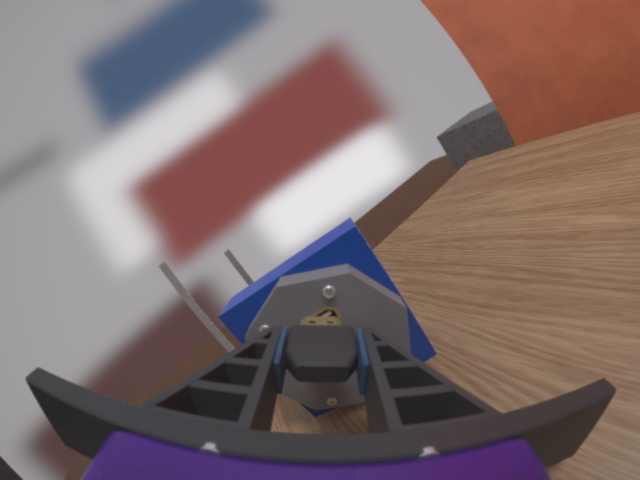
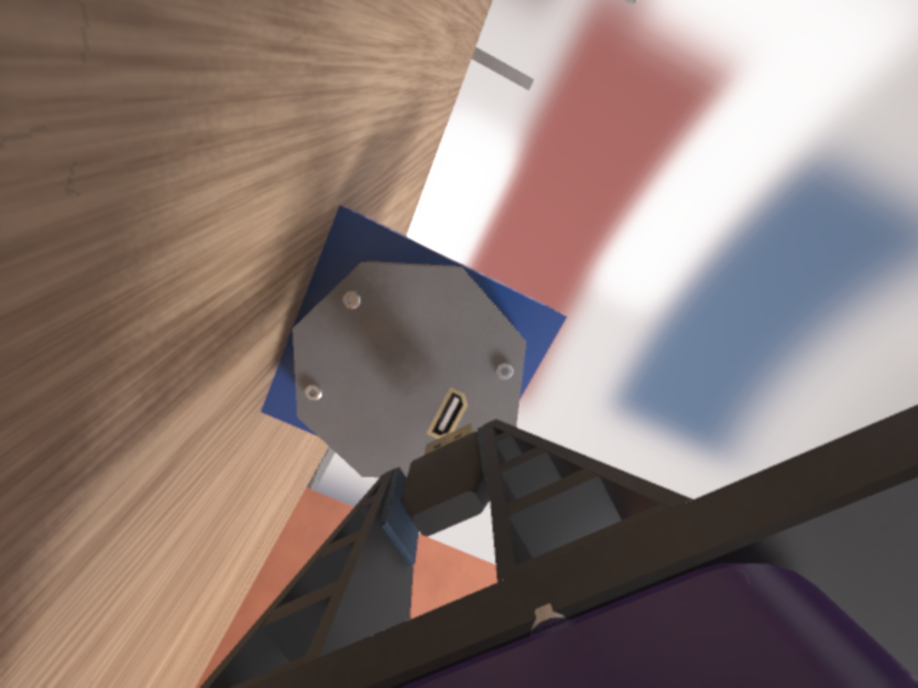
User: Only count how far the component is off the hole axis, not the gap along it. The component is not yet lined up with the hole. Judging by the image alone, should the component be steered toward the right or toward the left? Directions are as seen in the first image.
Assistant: Toward the left
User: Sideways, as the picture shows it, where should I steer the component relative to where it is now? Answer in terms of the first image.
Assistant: Further left
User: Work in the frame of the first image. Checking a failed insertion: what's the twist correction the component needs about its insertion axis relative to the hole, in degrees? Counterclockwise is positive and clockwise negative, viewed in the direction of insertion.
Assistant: 36°
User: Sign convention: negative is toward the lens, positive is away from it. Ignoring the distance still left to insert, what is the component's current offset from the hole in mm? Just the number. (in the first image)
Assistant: -4
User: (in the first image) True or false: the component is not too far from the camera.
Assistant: True
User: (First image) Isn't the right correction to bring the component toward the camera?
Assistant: No
